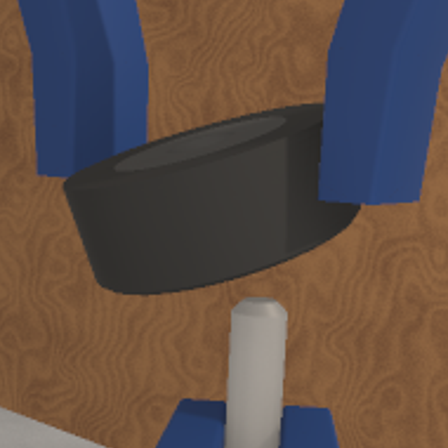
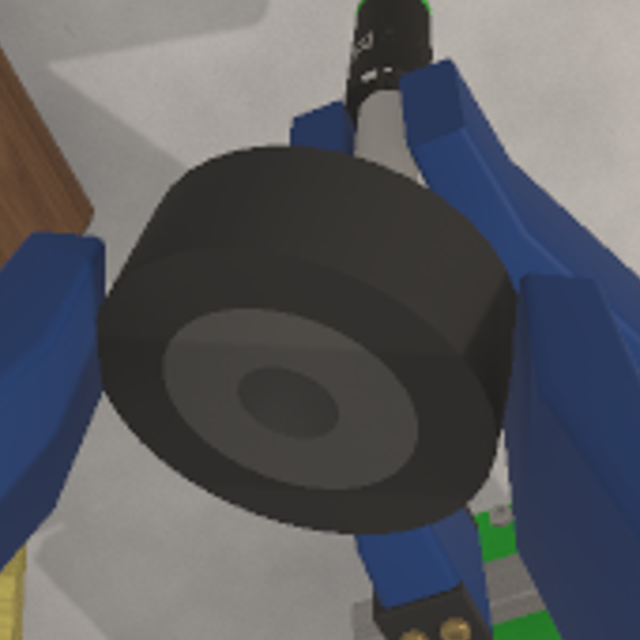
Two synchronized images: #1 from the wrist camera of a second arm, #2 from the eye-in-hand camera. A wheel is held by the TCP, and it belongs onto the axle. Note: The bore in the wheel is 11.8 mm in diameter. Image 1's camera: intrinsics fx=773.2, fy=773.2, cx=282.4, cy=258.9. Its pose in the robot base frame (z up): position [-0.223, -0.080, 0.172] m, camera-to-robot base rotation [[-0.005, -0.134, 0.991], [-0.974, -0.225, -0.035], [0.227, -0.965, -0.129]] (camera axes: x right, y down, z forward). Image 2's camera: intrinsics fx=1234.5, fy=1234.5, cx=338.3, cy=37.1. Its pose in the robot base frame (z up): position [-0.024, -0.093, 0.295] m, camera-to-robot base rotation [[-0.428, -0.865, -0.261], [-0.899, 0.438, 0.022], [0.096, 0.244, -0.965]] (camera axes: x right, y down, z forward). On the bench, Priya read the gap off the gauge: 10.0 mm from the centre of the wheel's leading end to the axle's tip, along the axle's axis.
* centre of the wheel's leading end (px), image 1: (229, 239)
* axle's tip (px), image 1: (260, 300)
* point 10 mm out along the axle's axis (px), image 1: (263, 242)
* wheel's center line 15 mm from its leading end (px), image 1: (204, 156)
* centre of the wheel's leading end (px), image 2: (330, 290)
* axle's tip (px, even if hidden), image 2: (381, 245)
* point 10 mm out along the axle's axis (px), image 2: (379, 284)
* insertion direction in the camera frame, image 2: [0.06, -0.31, 0.95]
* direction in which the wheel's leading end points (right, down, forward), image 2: [0.26, -0.56, 0.78]
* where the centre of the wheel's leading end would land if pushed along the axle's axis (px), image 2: (335, 251)
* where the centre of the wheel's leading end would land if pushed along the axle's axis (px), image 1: (226, 296)
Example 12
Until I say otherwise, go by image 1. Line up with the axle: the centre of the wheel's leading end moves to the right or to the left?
right
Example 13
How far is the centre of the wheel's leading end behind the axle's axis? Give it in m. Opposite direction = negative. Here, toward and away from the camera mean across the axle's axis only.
0.0019
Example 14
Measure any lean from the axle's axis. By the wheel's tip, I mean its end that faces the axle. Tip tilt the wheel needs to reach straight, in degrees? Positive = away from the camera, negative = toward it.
-10°
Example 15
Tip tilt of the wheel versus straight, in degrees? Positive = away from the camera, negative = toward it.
+10°
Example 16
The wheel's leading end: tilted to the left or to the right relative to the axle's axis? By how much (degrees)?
right, 19°
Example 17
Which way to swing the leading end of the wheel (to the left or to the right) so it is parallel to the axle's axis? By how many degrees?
left, 19°
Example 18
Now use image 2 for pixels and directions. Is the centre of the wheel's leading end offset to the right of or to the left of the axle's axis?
left
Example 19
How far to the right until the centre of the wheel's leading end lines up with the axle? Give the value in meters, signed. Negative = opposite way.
0.0060
